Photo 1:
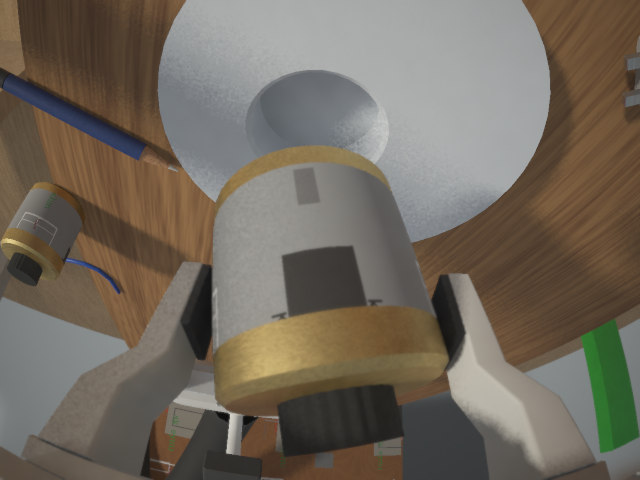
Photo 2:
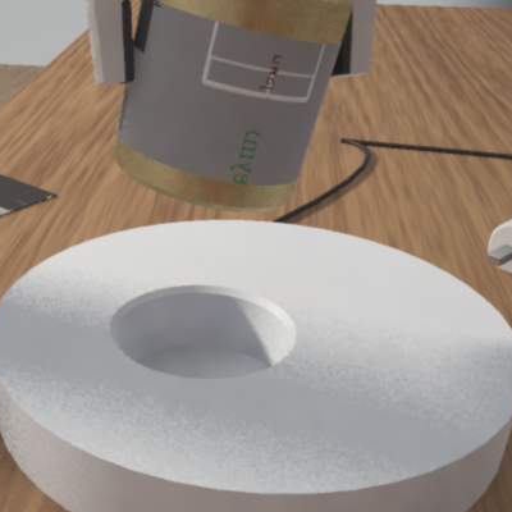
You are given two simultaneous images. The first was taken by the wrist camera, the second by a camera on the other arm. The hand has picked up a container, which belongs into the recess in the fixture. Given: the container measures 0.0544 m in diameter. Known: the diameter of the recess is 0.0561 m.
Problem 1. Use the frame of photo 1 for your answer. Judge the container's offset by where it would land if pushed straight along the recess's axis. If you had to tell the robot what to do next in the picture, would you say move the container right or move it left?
I'd say move it right.
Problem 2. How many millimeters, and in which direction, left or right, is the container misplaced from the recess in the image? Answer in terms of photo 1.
1.6 mm, left
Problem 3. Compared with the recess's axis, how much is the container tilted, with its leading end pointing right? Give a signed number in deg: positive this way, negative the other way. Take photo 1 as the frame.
-12
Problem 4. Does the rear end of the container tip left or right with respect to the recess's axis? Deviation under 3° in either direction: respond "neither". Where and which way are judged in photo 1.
Right
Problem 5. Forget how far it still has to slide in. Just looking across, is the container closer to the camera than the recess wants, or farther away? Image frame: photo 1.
closer
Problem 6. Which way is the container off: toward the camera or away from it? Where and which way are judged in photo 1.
Toward the camera, 6.1 mm.
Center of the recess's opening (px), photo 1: (316, 134)
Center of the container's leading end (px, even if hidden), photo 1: (303, 210)
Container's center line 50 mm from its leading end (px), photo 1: (330, 372)
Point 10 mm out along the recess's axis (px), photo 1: (314, 149)
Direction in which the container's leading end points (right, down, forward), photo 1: [-0.16, -0.80, 0.58]
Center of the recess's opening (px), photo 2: (202, 327)
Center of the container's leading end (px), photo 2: (201, 177)
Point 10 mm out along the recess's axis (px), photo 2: (204, 299)
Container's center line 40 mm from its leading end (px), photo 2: (237, 35)
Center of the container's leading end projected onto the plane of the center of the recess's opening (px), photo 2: (195, 318)
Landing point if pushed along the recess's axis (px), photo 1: (314, 121)
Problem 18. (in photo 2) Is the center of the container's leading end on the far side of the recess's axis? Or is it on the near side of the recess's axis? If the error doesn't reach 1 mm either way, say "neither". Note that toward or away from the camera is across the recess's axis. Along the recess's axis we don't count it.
Far side
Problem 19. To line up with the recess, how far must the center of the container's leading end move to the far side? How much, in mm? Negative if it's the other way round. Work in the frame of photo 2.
-5.7
